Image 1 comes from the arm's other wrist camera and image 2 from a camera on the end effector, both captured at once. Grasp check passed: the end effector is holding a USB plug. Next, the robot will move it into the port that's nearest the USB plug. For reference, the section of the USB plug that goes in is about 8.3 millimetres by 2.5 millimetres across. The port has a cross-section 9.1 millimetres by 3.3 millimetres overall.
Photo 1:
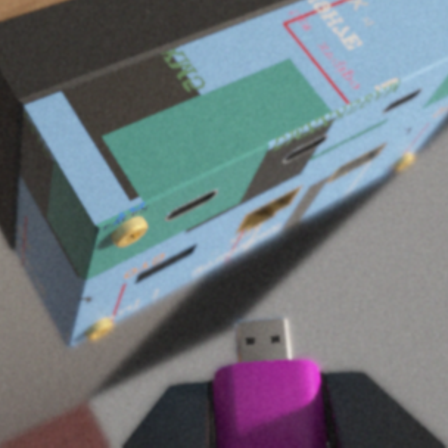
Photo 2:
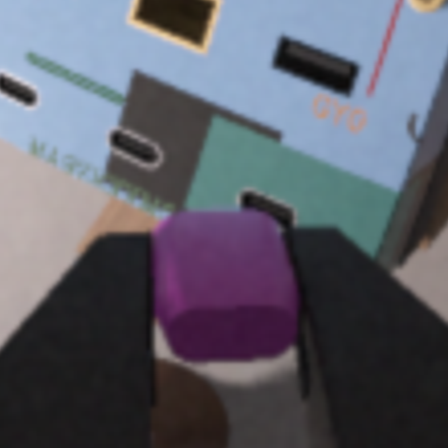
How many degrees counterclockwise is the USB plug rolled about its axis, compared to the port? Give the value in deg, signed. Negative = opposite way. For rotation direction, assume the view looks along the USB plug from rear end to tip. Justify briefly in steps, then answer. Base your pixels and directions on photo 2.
Across its tip, its midline runs from (179, 215) to (244, 213)
Matched to the port, that would run from (180, 207) to (242, 221)
So it's rolled about 16° counterclockwise
Answer: 16
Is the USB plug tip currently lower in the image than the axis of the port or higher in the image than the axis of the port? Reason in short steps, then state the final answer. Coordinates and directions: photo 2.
Tip at (211, 214), port at (267, 209)
Gap along the axis ≈ 19.6 mm
Pushed straight in, it lands at (270, 181)
Its miss has a component of 28.0 px up in the image
Scale that way ≈ 6.65 px/mm
Offset = 28.0 / 6.65 = 4.2 mm
Answer: Higher
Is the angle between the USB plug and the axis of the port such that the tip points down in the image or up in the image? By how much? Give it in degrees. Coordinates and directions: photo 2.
Up, 9 deg
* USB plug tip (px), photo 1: (261, 320)
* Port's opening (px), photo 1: (191, 205)
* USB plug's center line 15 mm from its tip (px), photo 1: (270, 427)
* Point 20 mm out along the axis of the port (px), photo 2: (207, 246)
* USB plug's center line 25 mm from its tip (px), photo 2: (228, 314)
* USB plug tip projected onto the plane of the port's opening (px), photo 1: (191, 214)
